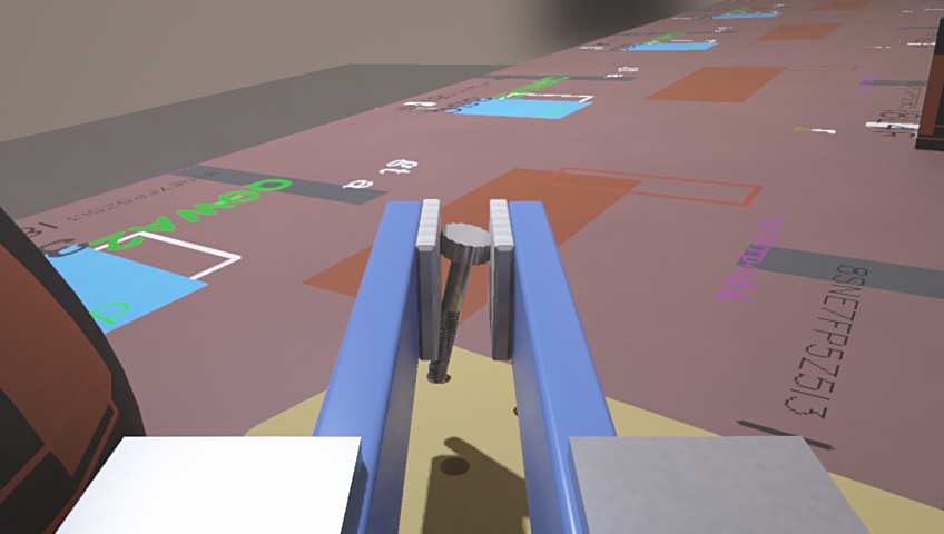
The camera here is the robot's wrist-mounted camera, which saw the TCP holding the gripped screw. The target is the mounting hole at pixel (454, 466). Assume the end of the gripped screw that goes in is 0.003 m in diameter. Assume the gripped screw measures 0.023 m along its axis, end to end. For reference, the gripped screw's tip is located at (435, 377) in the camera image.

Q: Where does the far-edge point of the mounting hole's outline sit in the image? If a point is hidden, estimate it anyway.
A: (454, 457)

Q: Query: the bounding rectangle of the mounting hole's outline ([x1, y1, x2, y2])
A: [439, 457, 469, 475]

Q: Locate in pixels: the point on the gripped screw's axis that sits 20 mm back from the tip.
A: (462, 257)

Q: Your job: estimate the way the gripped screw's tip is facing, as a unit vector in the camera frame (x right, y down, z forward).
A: [-0.21, 0.88, 0.43]

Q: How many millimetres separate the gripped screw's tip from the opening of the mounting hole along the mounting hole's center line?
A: 8.5 mm

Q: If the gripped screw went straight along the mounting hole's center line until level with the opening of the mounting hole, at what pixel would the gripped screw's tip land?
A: (436, 427)

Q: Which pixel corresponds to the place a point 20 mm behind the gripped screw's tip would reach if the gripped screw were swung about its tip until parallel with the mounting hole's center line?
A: (432, 248)

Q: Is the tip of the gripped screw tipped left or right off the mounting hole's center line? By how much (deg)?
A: Left, 11.7°

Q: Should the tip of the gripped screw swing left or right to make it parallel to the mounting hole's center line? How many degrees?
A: Right, 11.7°

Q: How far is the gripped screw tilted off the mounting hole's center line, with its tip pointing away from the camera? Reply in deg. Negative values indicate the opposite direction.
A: 8.2

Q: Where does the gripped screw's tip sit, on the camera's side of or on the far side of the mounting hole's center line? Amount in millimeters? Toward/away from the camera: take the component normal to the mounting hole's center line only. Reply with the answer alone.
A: Far side, 9.8 mm
